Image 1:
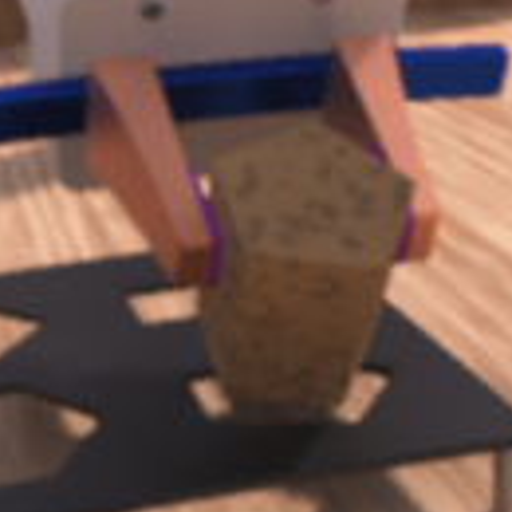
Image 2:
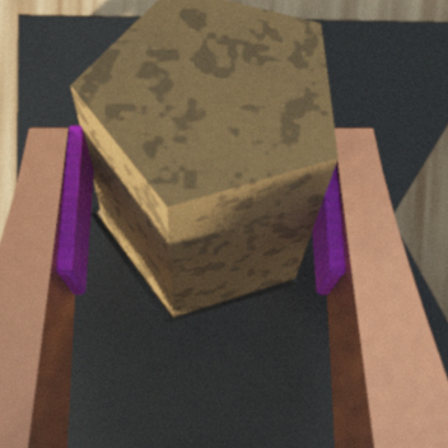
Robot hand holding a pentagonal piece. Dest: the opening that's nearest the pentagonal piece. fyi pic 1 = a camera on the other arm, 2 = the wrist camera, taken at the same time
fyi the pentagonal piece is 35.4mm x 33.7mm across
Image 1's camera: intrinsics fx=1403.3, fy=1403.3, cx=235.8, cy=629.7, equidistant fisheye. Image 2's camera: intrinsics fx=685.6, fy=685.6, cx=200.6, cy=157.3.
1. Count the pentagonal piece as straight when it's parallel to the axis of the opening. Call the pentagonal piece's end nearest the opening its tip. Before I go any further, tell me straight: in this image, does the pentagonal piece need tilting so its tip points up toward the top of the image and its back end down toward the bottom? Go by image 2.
Yes

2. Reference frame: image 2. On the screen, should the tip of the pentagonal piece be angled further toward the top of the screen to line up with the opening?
Yes
